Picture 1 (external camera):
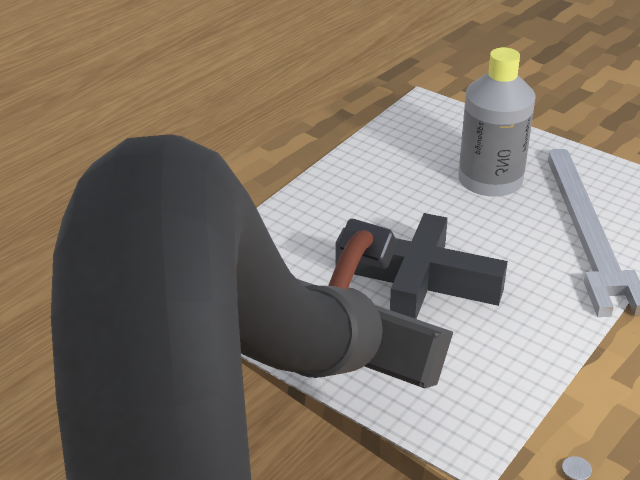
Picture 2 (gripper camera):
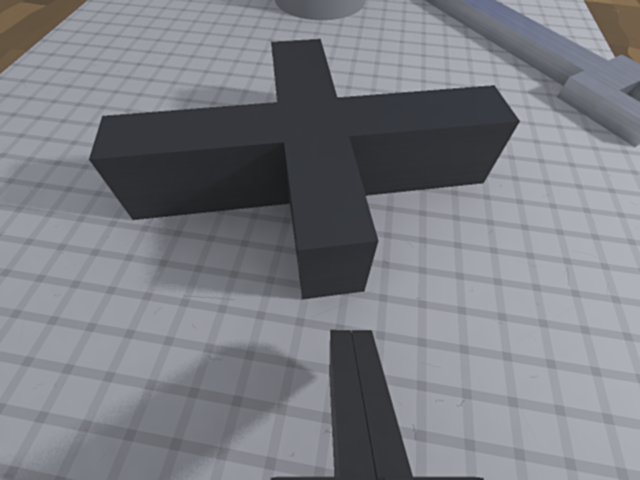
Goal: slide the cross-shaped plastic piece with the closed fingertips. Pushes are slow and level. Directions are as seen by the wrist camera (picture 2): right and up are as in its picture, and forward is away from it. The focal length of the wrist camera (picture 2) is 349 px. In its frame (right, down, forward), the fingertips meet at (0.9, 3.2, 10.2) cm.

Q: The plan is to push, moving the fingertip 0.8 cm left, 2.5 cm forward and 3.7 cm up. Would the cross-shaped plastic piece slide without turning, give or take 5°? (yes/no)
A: yes
